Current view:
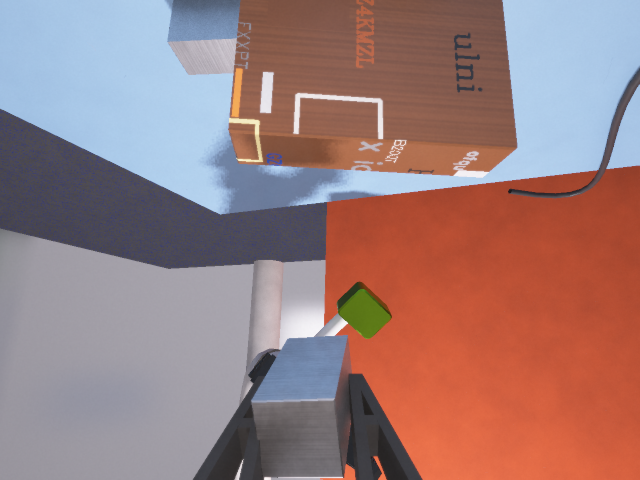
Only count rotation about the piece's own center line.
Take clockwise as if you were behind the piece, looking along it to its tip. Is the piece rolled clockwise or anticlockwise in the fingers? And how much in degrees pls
Anticlockwise, 5°
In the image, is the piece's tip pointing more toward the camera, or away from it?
Away
